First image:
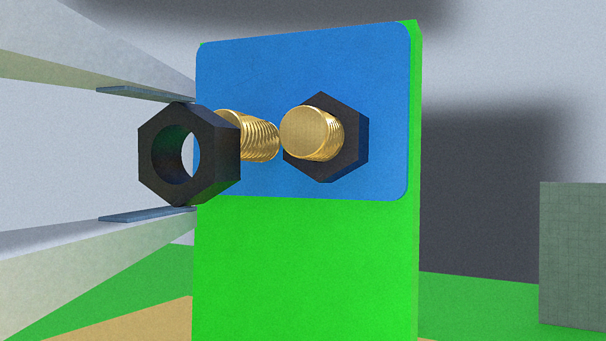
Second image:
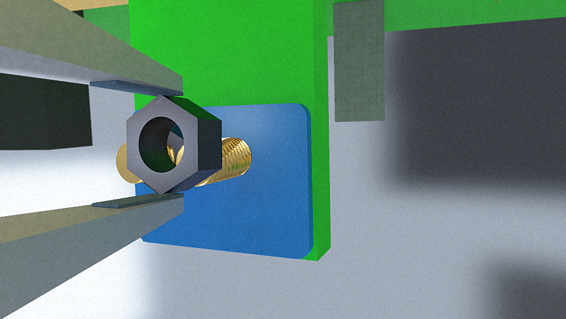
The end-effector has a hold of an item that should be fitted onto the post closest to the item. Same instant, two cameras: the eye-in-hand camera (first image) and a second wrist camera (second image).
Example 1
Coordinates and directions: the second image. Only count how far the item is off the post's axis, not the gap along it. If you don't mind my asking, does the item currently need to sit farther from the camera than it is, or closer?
farther
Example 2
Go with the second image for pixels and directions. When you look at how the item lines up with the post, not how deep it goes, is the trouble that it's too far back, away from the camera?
No
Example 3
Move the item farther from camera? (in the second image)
Yes
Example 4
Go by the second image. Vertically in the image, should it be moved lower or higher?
Lower
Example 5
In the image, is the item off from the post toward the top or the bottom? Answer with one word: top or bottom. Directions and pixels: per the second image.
top
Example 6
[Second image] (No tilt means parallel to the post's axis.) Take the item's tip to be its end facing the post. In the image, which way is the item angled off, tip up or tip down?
Tip down
